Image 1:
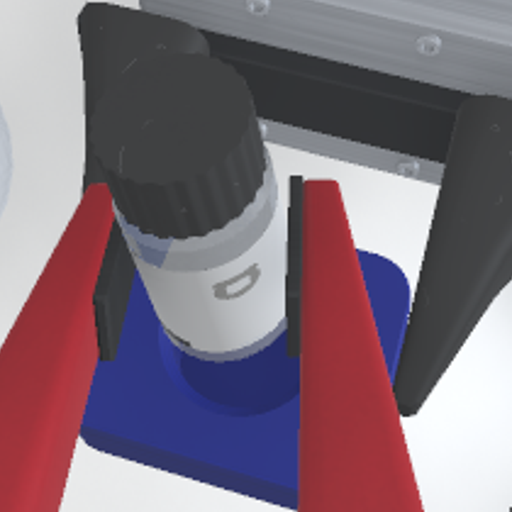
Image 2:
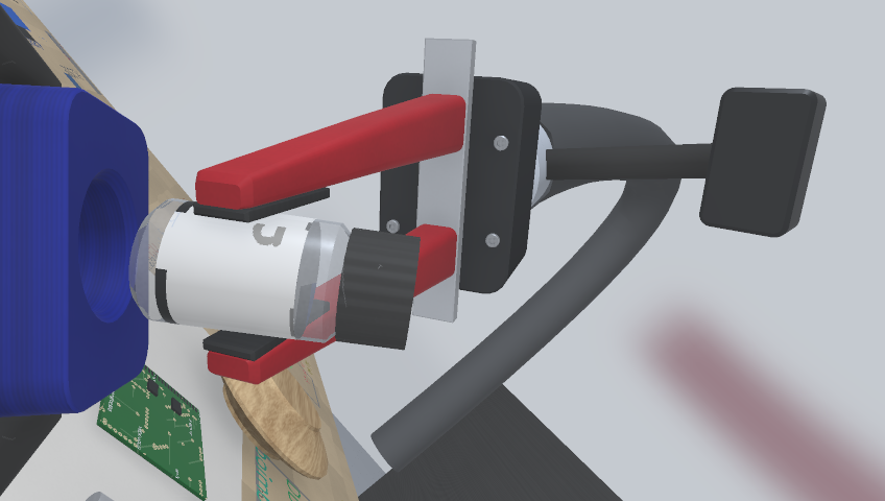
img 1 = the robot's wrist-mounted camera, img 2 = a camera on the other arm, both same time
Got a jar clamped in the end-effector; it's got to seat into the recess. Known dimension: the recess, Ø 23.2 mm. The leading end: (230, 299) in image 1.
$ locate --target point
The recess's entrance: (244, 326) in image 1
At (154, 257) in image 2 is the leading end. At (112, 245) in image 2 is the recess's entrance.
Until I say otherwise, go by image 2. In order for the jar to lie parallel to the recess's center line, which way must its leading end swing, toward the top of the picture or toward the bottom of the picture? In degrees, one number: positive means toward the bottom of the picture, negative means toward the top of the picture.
8
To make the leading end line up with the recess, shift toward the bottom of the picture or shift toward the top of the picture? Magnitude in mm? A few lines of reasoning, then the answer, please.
Leading end at (154, 257), recess at (112, 245)
Gap along the axis ≈ 7.1 mm
Pushed straight in, it lands at (109, 257)
Its miss has a component of 12.0 px toward the bottom of the picture
Scale that way ≈ 5.78 px/mm
Offset = 12.0 / 5.78 = 2.1 mm
=> Up, 2.1 mm
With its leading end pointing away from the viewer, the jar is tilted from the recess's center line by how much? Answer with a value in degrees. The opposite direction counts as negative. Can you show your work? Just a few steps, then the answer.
If it were straight, the jar would be seen about 74° from end-on
It's seen about 67° from end-on
Its tail end leans 74 - 67 = 7° toward the viewer, so its leading end points away from the viewer
=> 7
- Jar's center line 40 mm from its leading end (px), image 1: (179, 140)
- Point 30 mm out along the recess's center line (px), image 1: (230, 253)
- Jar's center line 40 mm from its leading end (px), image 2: (382, 289)
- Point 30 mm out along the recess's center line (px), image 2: (291, 246)
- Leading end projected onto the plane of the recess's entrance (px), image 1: (234, 315)
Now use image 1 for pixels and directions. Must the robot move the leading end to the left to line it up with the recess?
No
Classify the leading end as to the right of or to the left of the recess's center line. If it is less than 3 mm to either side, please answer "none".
none
